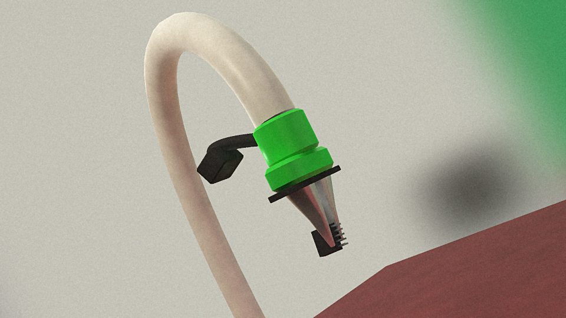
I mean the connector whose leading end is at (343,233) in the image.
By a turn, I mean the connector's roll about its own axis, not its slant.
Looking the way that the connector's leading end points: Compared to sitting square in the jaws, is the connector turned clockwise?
No

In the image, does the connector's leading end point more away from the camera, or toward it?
Toward

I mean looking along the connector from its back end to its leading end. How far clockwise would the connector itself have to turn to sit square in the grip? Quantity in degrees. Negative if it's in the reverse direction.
14
